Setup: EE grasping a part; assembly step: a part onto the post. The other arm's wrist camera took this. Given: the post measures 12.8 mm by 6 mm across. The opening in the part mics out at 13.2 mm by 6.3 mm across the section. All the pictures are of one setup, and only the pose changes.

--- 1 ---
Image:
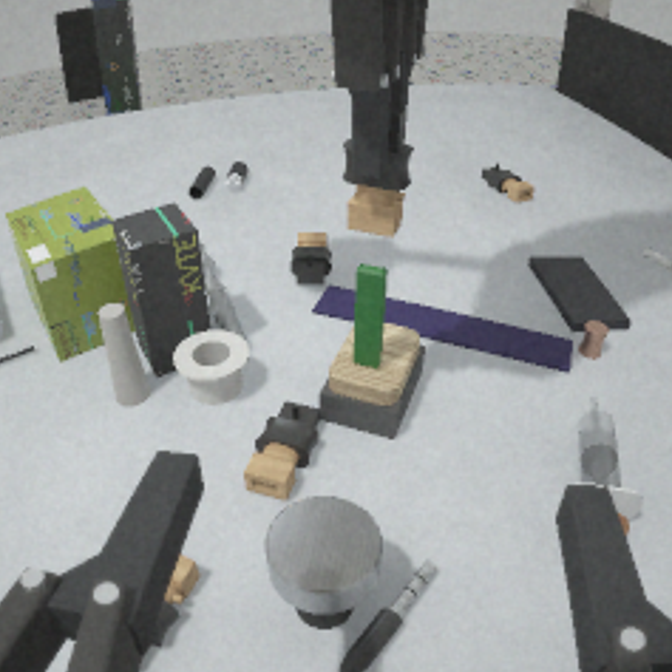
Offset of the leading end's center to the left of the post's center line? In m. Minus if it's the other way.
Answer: 0.0000
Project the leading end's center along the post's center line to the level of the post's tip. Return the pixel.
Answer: x=372, y=267
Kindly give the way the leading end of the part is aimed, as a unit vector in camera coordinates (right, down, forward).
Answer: [-0.01, 0.73, 0.68]

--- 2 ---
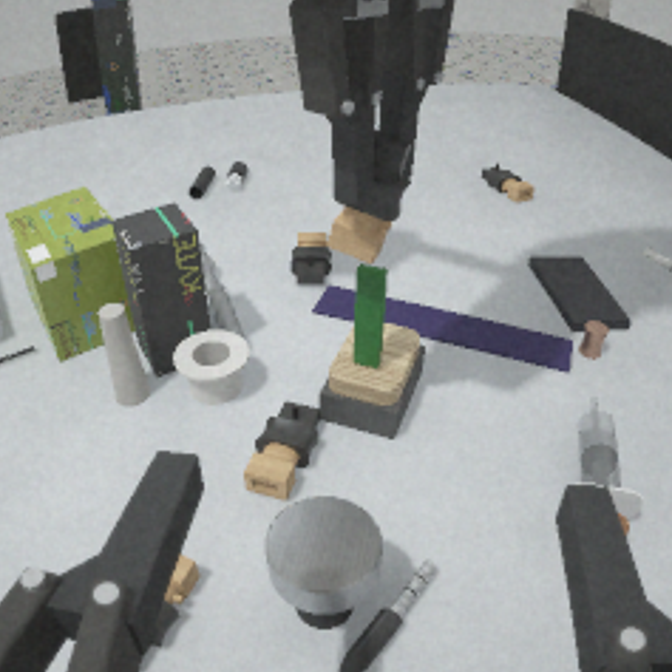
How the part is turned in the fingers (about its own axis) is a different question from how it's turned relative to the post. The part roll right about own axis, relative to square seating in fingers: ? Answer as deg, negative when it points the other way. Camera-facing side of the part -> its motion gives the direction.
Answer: 17
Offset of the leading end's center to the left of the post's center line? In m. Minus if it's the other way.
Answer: 0.0079
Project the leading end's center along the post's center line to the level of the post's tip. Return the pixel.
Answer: x=353, y=277
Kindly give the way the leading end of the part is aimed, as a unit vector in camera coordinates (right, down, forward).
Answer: [-0.21, 0.68, 0.70]

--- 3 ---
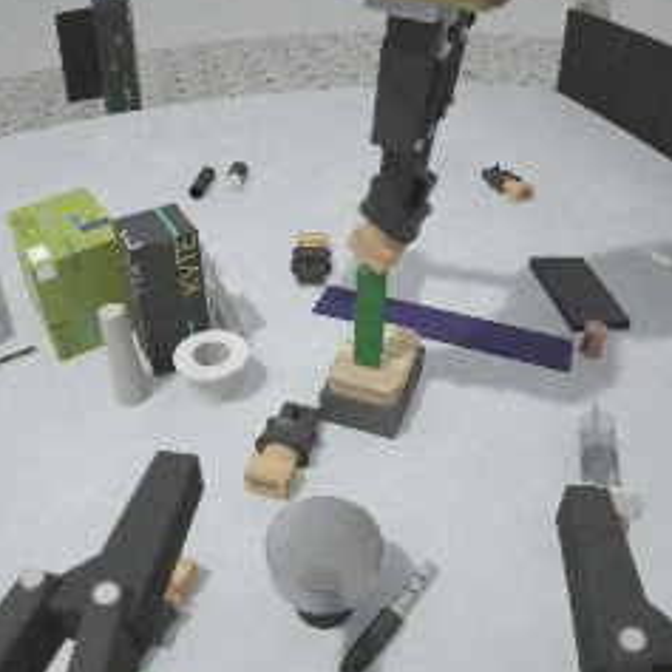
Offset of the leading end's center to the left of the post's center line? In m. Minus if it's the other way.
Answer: 0.0006
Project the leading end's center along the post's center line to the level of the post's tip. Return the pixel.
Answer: x=371, y=265
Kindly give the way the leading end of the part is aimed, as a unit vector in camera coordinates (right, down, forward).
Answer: [-0.28, 0.51, 0.81]

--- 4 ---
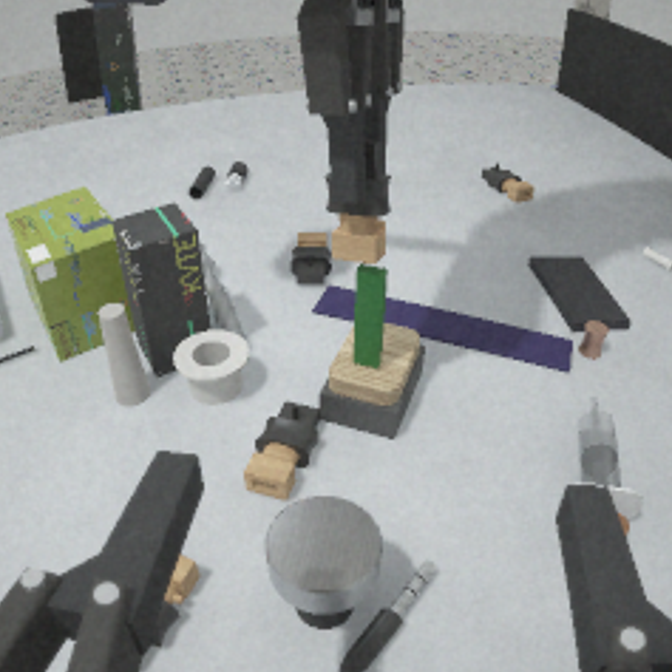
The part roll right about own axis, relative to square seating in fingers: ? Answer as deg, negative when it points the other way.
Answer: 0
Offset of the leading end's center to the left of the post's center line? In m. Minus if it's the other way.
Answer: 0.0059
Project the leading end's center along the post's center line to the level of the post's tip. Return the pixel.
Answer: x=359, y=264
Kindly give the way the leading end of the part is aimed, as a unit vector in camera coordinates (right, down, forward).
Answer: [0.04, 0.82, 0.57]

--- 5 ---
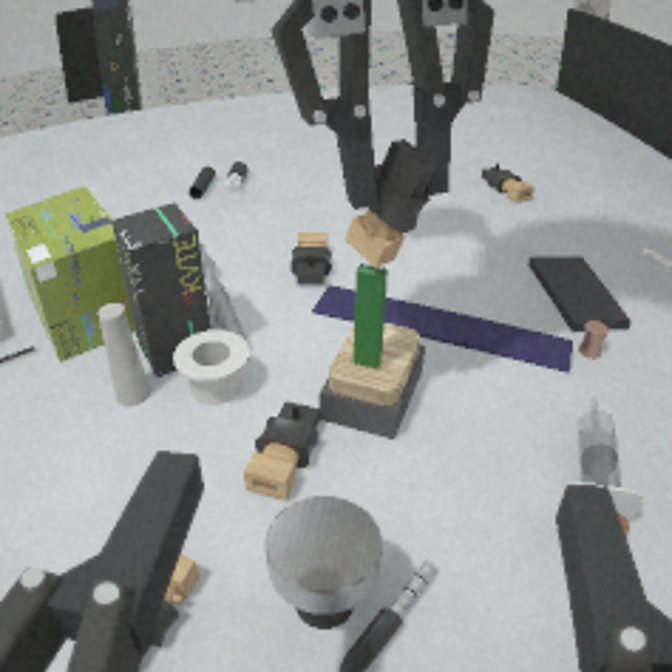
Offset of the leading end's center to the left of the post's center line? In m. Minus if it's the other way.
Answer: 0.0017
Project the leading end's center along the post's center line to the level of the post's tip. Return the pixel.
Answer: x=368, y=263
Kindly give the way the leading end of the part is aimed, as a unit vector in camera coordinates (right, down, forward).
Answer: [-0.31, 0.61, 0.73]

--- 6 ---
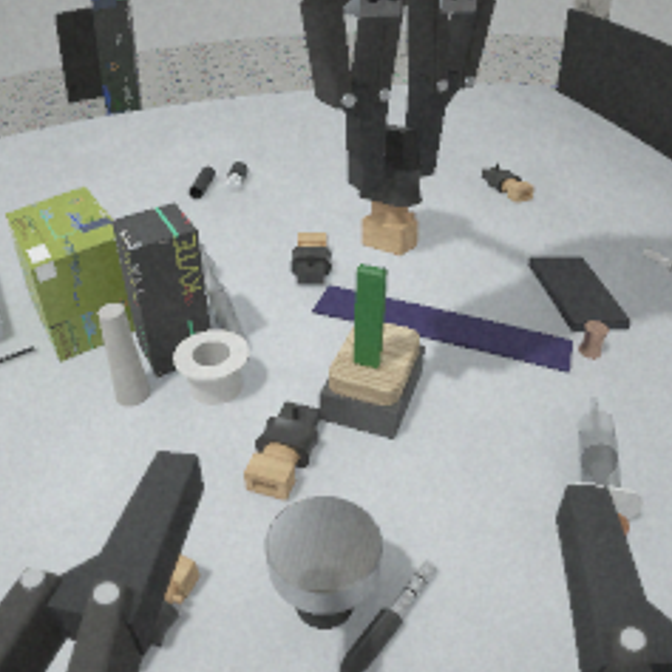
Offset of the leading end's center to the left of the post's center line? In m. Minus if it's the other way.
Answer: -0.0068
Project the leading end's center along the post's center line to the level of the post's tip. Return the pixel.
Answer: x=387, y=270
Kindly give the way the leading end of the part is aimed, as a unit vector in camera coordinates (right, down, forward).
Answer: [0.03, 0.81, 0.59]

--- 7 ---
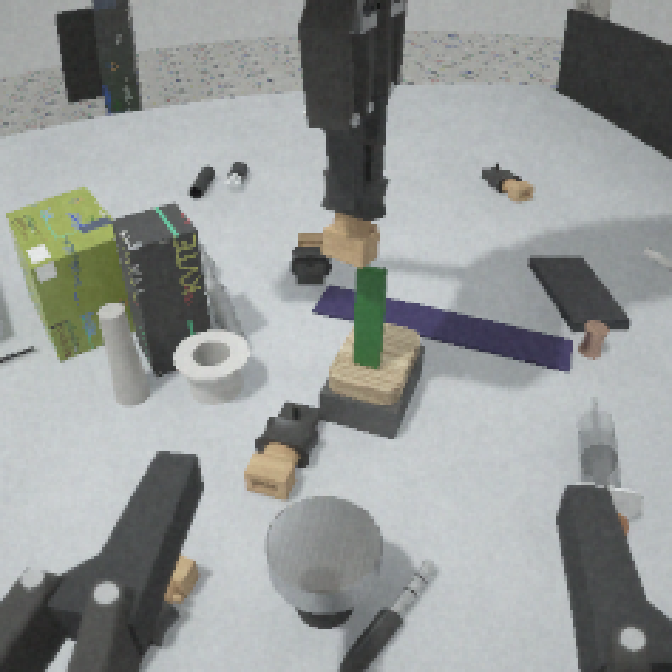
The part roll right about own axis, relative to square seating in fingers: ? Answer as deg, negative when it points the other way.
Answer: -14
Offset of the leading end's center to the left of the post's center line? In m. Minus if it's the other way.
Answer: 0.0099
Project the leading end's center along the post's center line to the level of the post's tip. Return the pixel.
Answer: x=349, y=272
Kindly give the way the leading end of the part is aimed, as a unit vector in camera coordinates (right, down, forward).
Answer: [-0.06, 0.79, 0.61]

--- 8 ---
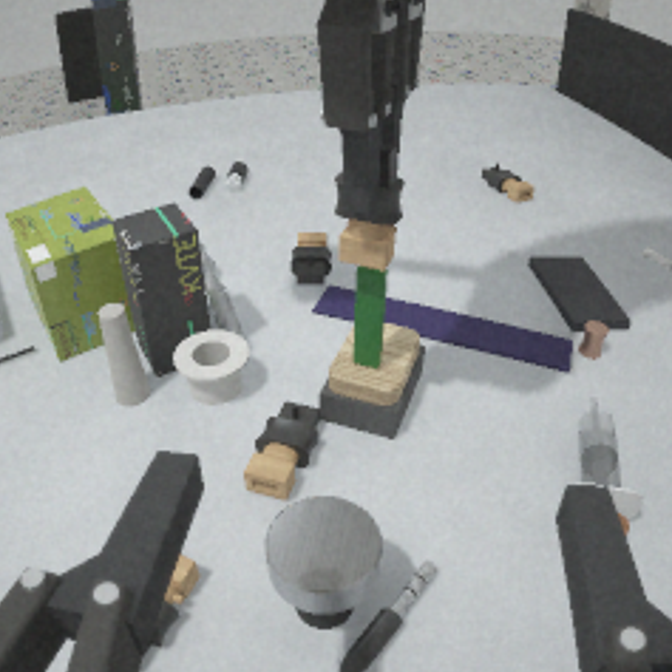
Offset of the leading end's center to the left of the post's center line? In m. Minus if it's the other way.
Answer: 0.0025
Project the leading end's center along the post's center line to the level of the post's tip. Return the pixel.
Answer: x=366, y=274
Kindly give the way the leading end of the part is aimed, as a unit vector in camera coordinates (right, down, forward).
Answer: [0.00, 0.73, 0.68]
